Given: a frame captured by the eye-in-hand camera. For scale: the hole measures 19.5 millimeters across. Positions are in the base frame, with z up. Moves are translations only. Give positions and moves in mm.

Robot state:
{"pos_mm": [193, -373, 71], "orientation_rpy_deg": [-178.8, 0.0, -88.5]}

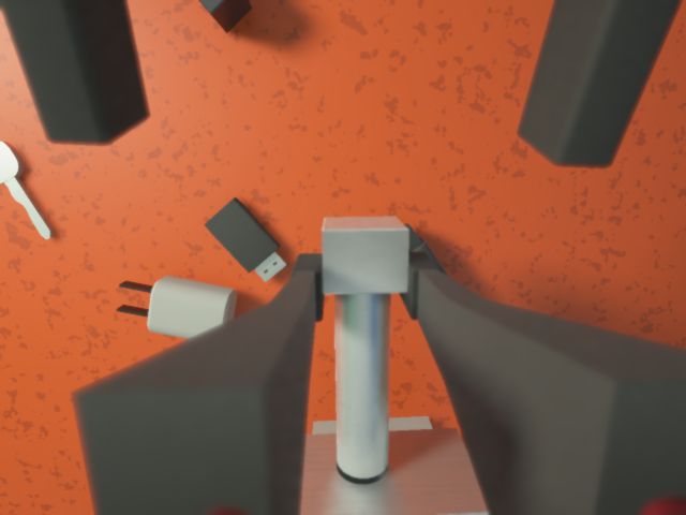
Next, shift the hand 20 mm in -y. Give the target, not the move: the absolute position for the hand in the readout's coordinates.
[193, -393, 71]
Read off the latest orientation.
[-178.8, 0.0, -88.5]
